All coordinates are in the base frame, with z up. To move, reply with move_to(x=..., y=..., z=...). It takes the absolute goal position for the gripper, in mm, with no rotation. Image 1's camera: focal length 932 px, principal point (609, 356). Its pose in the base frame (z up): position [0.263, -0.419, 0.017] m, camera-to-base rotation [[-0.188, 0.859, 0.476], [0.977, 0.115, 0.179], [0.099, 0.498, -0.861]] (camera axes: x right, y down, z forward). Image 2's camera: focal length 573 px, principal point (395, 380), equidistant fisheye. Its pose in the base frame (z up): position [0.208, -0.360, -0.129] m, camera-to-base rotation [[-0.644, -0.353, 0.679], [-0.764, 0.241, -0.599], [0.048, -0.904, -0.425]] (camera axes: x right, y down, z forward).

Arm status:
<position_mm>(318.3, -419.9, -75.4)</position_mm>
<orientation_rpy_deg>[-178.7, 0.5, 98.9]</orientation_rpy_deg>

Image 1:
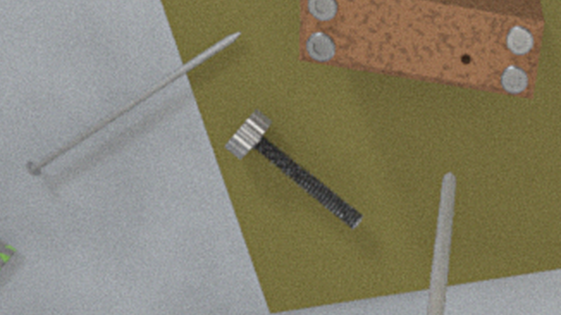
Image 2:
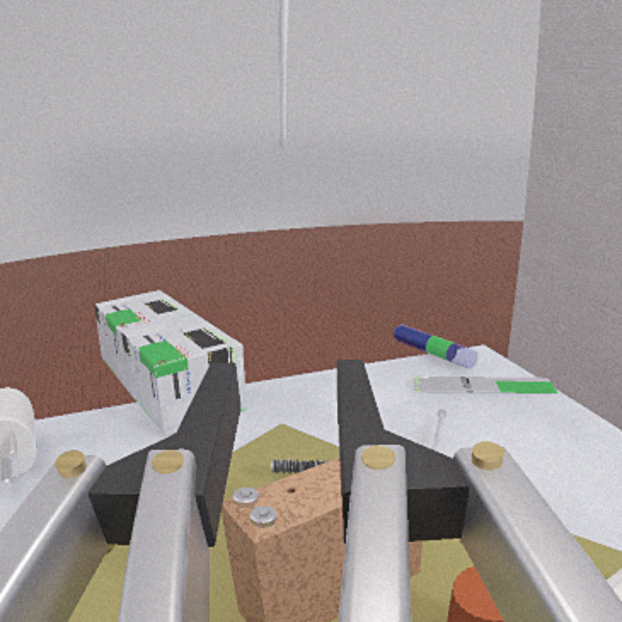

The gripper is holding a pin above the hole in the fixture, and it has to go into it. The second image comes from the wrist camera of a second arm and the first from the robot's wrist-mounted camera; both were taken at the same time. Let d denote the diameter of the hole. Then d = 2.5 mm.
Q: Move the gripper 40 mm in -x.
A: move_to(x=278.3, y=-419.9, z=-75.4)
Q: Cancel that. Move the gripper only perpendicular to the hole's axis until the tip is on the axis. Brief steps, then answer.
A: Now at (318.3, -419.9, -75.4)
Move by (0.4, -0.2, 0.0)
x: 318.3 + 0.4 = 318.7
y: -419.9 - 0.2 = -420.1
z: -75.4 + 0.0 = -75.4
Final answer: move_to(x=318.7, y=-420.1, z=-75.4)
